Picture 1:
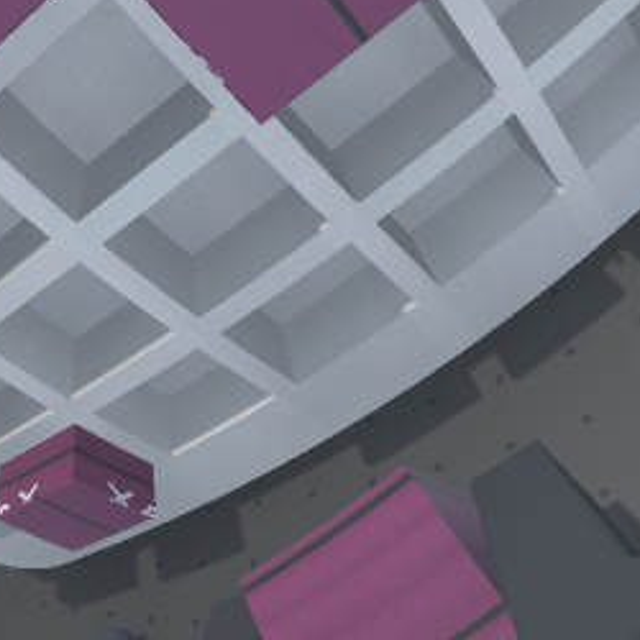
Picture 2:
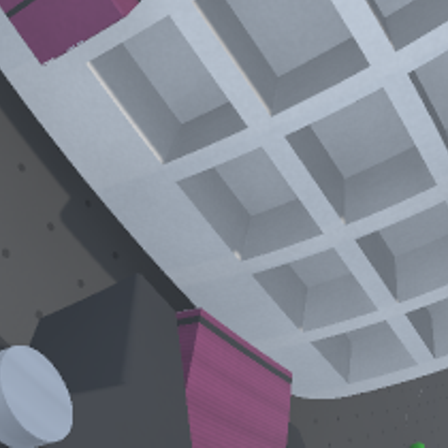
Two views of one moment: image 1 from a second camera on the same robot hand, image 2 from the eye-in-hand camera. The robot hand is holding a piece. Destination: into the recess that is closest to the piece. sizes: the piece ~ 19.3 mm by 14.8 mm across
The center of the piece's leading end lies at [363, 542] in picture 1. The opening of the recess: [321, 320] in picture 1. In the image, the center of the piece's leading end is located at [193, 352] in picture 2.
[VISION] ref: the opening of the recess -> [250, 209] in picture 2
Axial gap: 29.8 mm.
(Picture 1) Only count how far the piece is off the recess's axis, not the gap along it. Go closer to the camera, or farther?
Closer.

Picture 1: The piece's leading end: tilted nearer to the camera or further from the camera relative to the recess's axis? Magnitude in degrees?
4 degrees further

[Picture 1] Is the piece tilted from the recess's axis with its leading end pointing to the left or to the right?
left

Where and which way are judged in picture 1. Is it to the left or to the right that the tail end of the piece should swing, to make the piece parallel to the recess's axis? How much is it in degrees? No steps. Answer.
9 degrees left
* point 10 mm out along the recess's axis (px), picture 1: [342, 379]
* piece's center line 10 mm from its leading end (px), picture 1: [412, 622]
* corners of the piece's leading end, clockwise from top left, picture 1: [237, 578], [402, 462], [474, 498], [331, 601]
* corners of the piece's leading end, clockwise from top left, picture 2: [88, 323], [201, 305], [292, 370], [187, 385]
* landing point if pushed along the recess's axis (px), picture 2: [240, 193]
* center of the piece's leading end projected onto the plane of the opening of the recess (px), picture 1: [297, 335]
